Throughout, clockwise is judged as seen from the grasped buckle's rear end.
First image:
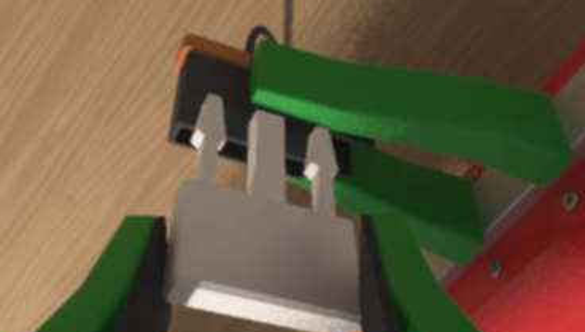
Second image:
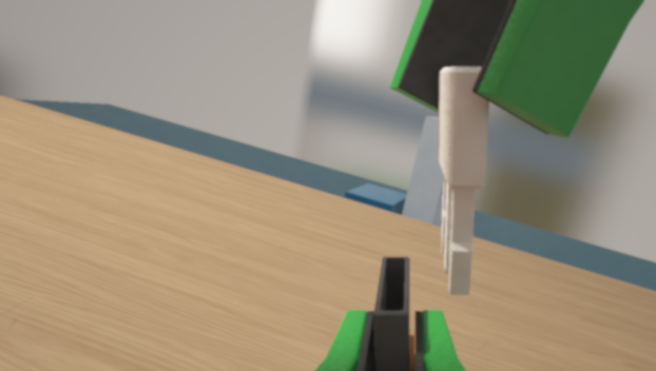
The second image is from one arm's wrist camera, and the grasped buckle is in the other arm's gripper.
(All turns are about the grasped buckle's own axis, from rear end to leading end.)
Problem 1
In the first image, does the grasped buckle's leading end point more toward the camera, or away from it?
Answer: Away
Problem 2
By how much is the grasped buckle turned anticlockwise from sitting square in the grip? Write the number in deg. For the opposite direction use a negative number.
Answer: -24
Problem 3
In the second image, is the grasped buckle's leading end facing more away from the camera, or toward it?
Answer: Away
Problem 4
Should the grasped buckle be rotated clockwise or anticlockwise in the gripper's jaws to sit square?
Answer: Anticlockwise
